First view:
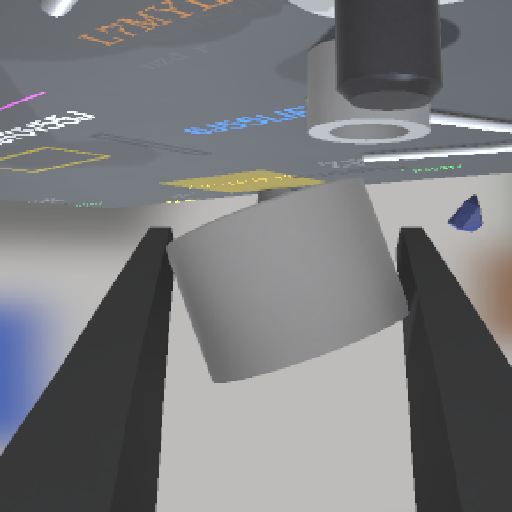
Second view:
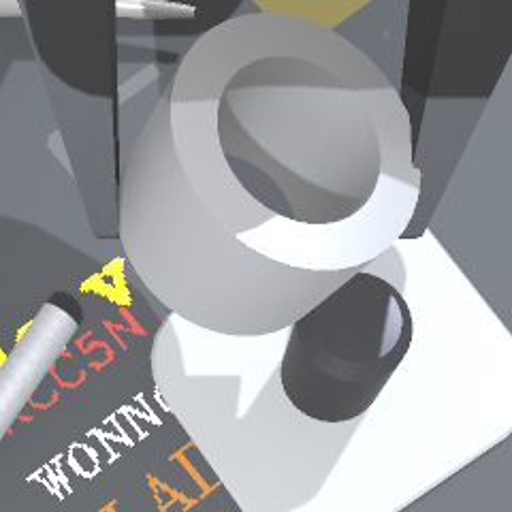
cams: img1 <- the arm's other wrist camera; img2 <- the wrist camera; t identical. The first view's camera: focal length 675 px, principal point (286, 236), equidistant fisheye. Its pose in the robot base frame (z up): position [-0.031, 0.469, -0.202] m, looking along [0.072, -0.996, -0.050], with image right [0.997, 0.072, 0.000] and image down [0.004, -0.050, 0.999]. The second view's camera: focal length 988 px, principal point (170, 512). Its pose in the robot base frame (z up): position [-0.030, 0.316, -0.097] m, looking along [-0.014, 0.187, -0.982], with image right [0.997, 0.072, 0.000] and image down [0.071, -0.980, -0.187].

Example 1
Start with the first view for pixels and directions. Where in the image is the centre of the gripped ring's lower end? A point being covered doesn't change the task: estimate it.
(264, 213)
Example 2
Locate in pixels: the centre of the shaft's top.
(390, 101)
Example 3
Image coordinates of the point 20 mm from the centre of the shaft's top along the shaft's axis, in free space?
(392, 231)
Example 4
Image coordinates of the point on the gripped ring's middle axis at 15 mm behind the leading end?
(300, 314)
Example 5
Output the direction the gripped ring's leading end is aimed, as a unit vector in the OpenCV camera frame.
[-0.34, -0.94, 0.06]
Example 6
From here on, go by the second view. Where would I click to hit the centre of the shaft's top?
(357, 320)
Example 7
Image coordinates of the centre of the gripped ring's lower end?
(228, 224)
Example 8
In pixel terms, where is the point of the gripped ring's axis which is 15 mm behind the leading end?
(281, 161)
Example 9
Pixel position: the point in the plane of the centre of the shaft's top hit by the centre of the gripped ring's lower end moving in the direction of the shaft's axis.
(221, 283)
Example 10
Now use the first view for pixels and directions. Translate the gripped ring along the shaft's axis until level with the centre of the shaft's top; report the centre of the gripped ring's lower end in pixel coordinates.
(264, 90)
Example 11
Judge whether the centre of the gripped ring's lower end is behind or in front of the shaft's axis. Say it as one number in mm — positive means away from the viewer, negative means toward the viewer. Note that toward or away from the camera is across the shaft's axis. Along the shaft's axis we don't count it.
-7
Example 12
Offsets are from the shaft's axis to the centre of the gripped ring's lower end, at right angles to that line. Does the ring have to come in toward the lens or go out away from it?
out
